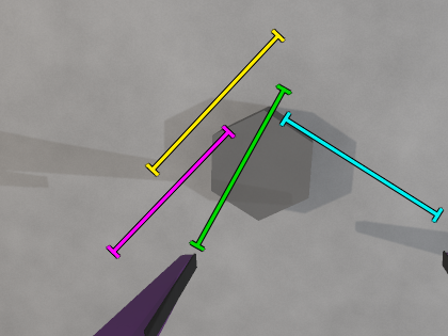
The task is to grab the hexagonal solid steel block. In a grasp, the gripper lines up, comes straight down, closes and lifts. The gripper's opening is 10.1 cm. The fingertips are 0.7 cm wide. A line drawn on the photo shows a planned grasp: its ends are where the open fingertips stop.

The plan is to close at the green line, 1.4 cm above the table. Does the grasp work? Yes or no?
Yes
